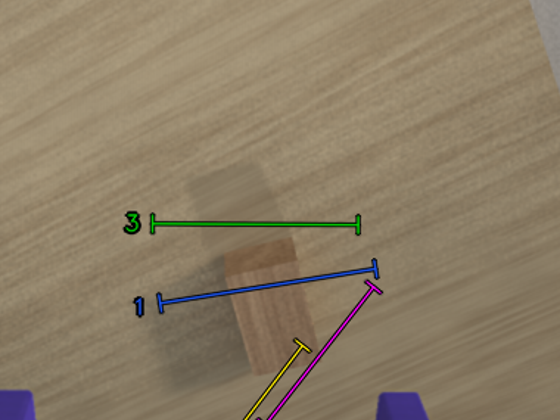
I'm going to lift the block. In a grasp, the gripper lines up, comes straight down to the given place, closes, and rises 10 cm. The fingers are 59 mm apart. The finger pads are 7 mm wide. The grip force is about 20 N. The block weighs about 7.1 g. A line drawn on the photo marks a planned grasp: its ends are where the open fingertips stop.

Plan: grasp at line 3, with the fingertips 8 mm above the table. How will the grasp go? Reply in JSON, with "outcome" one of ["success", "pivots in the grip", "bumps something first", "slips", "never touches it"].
{"outcome": "never touches it"}
